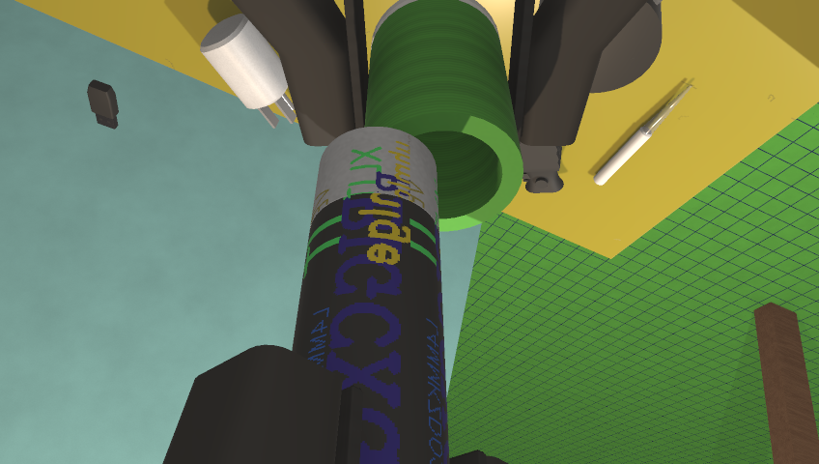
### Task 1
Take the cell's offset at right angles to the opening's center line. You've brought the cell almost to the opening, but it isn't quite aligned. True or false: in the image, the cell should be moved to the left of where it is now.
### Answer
False

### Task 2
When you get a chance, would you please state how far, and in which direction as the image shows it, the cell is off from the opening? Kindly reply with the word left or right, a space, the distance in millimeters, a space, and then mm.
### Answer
left 10.0 mm

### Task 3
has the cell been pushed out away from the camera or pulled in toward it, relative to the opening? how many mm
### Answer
pulled in toward the camera, 1.6 mm

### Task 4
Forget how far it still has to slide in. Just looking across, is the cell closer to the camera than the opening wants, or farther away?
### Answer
closer
